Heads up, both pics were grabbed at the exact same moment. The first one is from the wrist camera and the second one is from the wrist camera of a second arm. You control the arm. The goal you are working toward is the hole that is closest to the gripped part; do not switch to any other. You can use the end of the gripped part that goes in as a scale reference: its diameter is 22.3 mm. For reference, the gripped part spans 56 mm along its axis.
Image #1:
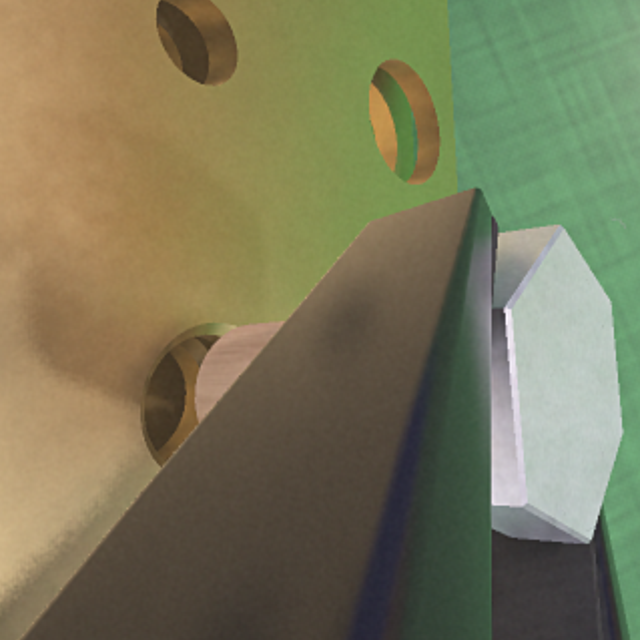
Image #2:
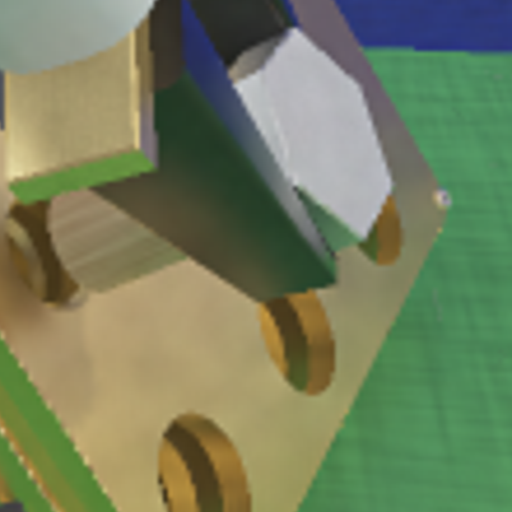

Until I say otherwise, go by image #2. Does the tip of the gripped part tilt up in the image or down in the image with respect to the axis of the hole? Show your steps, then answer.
Tip at (86, 239)
50 mm back along its center line: (299, 145)
If it were straight, that would be at (299, 153)
The difference has a component of 8.1 px up in the image
At about 5.65 px/mm, that's 8.1 / 5.65 = 1.4 mm
Its tail end leans asin(1.4 / 50) = 2° that way, so its tip points down in the image
So: down

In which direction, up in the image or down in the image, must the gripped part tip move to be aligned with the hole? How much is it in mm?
up, 1.1 mm

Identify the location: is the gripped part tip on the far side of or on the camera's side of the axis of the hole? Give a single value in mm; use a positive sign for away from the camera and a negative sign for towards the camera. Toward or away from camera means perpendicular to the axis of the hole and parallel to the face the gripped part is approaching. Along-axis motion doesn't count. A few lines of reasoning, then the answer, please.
Image #2: tip at (86, 239), hole at (52, 247)
Image #1: tip at (255, 391), hole at (216, 401)
Let g be the gap along the axis, d the offset away from image #2's camera, and s the offset downward in image #2
s ≈ 1.1 mm
In image #2 it looks 6.9 mm out along the axis: 0.79 g + 0.61 d = 6.9
In image #1 it looks -1.7 mm across the axis (down is positive): -0.99 d + 0.12 s = -1.7
Solving: g = 7.3 mm, d = 1.9 mm
So: 1.9

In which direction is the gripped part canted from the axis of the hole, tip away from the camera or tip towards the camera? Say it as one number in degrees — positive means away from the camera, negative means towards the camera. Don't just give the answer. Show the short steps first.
If it were straight, the gripped part would be seen about 54° from end-on
It's seen about 55° from end-on
Its tail end leans 55 - 54 = 1° away from the camera, so its tip points towards the camera
So: -1

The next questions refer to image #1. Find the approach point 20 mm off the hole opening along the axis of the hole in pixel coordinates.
(308, 403)

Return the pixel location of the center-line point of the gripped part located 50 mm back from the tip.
(531, 384)

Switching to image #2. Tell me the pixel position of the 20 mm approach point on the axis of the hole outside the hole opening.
(128, 216)

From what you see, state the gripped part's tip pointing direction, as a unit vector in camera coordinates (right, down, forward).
[-0.67, 0.32, 0.67]

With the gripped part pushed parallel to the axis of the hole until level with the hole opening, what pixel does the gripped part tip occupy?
(59, 250)

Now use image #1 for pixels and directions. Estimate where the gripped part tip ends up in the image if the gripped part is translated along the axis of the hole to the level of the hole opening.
(223, 391)
